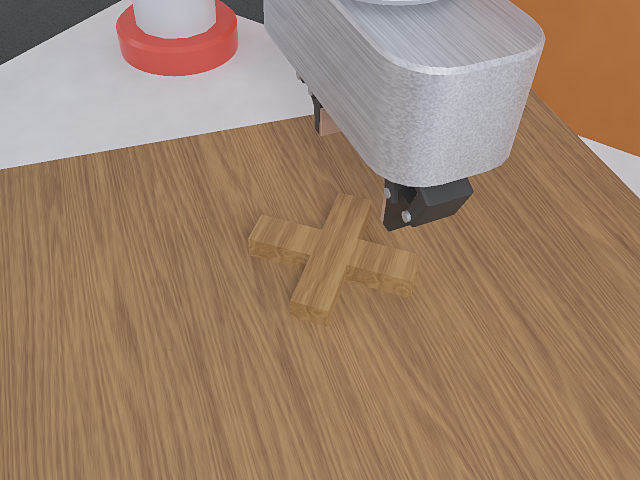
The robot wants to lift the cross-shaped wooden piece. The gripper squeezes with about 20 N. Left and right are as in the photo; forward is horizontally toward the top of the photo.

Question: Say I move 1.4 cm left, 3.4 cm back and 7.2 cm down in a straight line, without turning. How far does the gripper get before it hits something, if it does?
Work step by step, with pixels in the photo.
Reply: Path of the gripper's tip: [364, 171] to [330, 318]
Height above the table: 6.0 cm to -1.3 cm
After 5.3 cm, a finger hits the cross-shaped wooden piece at [301, 232].
Answer: About 5.3 cm
